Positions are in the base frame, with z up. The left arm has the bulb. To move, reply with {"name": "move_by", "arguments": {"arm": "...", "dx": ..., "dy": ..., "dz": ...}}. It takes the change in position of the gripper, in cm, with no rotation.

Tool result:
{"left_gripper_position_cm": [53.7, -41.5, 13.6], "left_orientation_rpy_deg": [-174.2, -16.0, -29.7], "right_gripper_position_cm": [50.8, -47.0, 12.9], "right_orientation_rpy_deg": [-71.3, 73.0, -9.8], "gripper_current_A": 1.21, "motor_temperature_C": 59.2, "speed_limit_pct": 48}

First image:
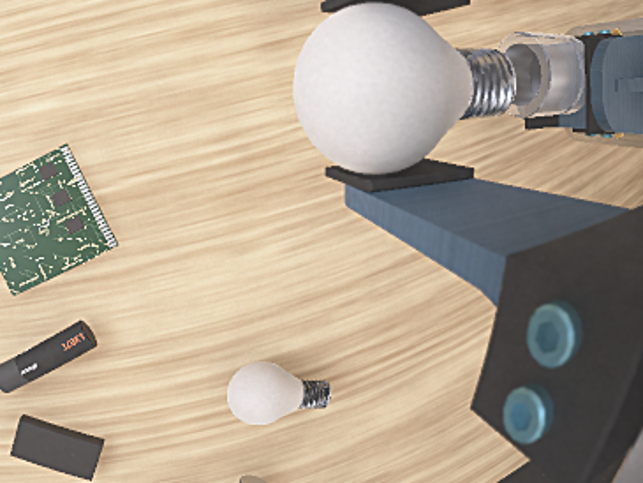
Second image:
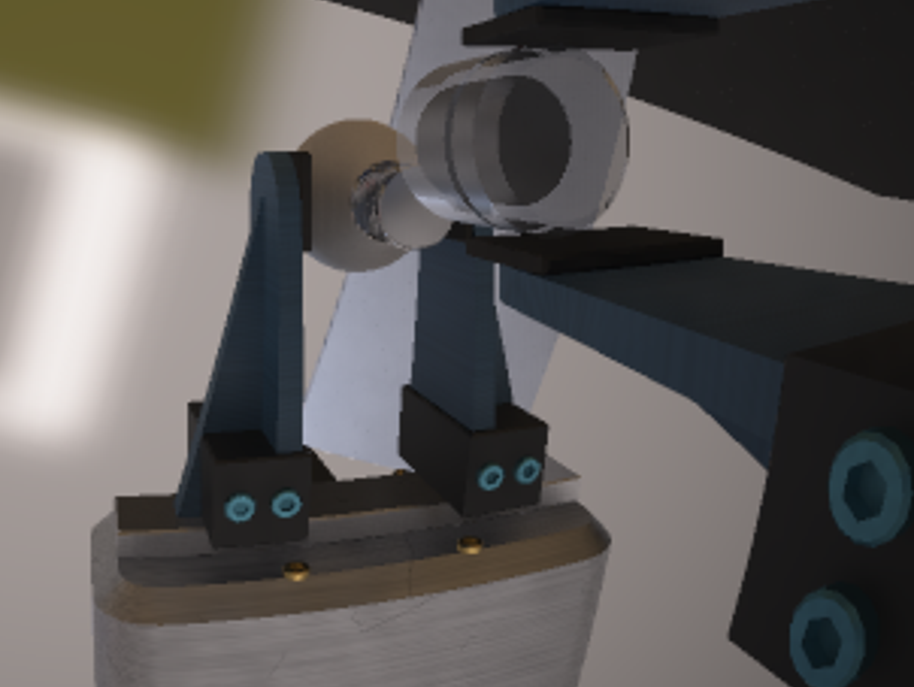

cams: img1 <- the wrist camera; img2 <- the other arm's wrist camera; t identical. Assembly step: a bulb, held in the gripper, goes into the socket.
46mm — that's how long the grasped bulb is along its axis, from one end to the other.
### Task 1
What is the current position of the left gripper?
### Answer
[53.7, -41.5, 13.6]
